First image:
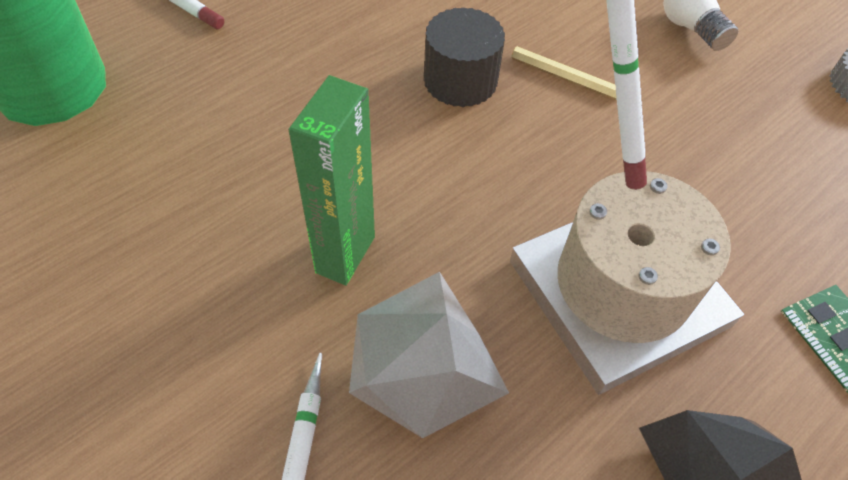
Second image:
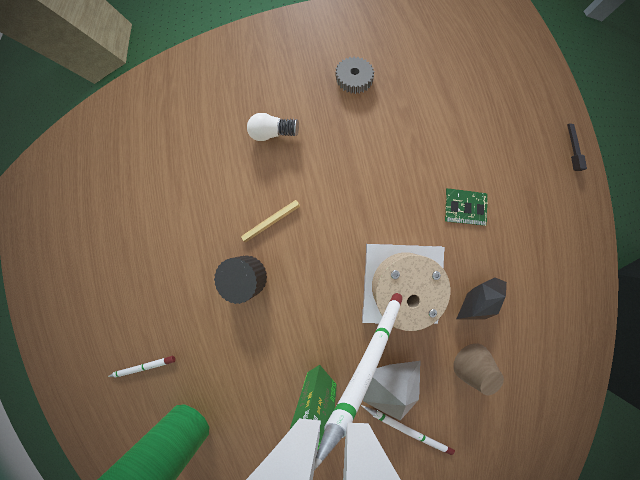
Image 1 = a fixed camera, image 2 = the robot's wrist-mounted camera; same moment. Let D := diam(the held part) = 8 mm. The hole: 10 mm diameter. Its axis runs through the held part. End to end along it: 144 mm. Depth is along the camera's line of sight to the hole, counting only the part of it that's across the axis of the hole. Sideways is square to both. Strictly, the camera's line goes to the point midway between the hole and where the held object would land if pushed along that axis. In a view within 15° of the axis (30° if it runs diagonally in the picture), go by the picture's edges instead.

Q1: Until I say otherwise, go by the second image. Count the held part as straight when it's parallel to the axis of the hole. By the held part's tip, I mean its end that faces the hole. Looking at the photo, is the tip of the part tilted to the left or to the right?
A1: To the right.
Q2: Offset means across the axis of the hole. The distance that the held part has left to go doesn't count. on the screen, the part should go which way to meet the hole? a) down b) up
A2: a
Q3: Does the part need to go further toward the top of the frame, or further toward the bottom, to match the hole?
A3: Further toward the bottom
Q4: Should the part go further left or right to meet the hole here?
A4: right
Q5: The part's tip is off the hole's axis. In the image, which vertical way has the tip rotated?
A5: Up
